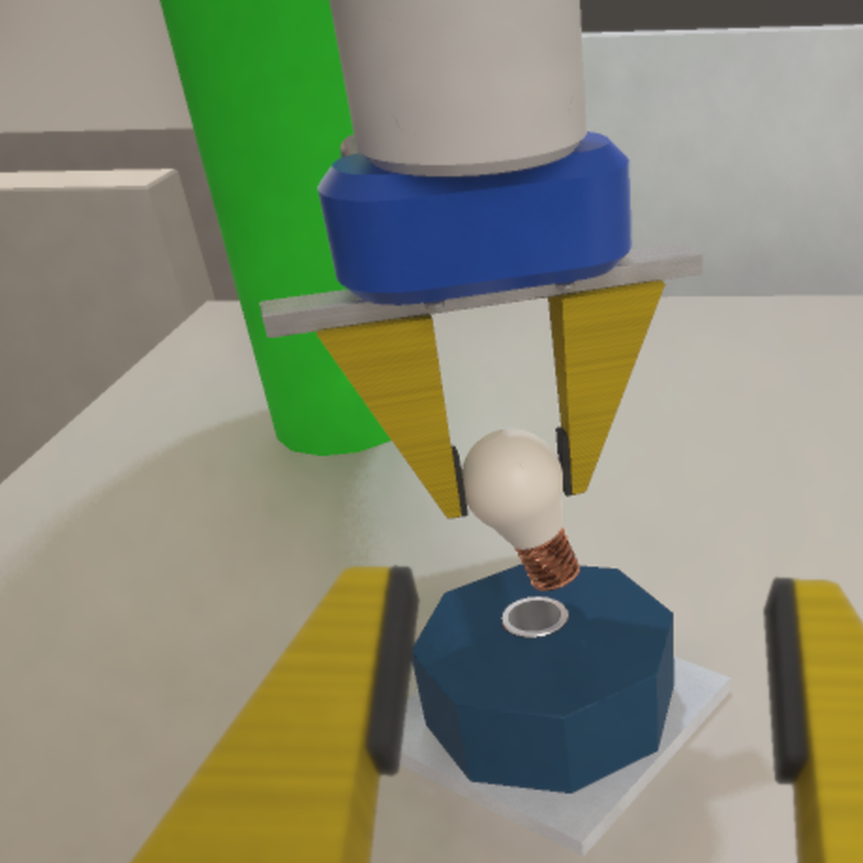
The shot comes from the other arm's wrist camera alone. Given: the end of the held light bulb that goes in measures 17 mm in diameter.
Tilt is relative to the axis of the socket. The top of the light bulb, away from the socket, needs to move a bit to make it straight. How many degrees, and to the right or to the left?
17° to the right

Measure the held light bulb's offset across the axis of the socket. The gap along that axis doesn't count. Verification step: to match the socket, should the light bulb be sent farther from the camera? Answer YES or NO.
NO

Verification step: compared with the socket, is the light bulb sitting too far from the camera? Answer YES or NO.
YES

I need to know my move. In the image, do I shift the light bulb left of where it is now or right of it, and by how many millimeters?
Left of it, 9 mm

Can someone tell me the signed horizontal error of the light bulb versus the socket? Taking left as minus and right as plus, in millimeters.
+9 mm

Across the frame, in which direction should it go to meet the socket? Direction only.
left

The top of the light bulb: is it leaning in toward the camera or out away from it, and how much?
Out away from the camera, 4 degrees

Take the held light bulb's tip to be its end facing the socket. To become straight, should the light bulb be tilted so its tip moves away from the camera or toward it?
It should be tilted so its tip moves away from the camera.

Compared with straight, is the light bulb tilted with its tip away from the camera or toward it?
It's tilted with its tip toward the camera.
